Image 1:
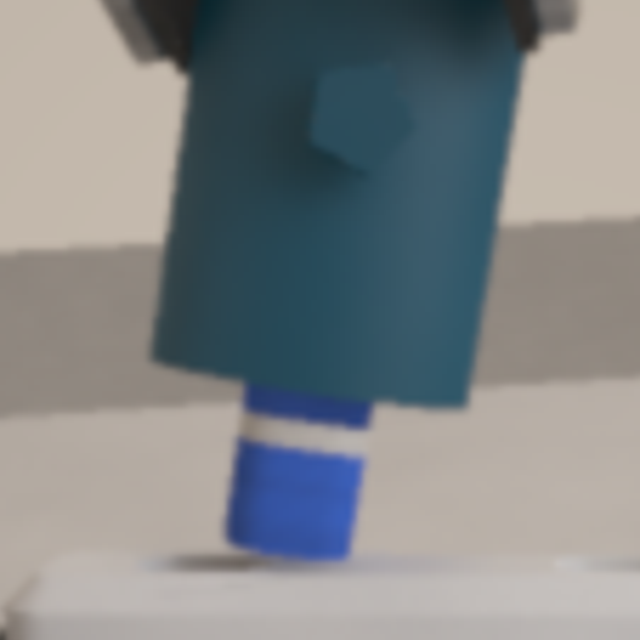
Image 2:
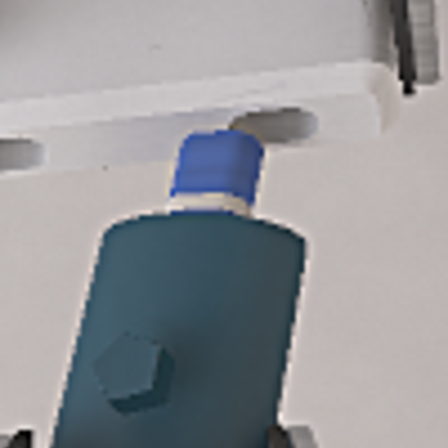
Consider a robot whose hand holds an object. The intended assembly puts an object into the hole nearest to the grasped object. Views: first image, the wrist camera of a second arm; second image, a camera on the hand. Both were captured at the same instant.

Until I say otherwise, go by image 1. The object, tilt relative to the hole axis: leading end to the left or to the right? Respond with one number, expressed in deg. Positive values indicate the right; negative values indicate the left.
-9.4
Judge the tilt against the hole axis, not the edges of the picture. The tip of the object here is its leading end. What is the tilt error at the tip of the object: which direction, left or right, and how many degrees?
Left, 9.4°
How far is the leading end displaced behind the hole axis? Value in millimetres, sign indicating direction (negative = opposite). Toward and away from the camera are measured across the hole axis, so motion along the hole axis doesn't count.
0.3
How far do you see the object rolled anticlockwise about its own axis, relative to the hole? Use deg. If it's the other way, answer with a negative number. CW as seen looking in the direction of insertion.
9.0
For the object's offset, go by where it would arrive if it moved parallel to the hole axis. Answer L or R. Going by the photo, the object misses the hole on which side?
R
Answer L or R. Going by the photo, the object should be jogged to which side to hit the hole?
L
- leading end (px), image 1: (286, 549)
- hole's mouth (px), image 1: (203, 563)
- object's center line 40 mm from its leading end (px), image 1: (365, 29)
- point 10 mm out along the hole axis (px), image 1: (200, 435)
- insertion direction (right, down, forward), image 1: [0.00, 0.99, 0.15]
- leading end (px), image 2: (223, 145)
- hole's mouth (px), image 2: (274, 126)
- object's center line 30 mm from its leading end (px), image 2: (173, 381)
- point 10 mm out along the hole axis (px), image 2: (274, 201)
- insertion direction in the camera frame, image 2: [0.02, -0.91, 0.41]
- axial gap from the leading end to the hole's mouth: 0.9 mm
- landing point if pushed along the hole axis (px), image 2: (223, 138)
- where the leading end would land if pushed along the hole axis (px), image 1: (286, 560)
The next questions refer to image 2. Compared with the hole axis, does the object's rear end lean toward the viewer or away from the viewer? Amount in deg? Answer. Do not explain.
away, 1.7°
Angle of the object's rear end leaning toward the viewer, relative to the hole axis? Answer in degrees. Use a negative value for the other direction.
-1.7
